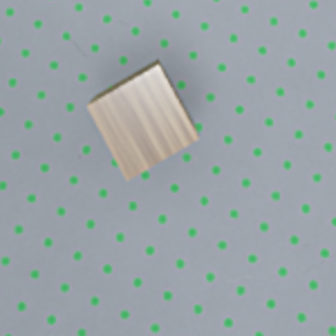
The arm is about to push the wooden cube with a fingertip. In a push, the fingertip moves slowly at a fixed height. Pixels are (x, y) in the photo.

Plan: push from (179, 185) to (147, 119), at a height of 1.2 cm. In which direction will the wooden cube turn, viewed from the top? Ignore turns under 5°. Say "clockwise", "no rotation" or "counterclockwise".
no rotation
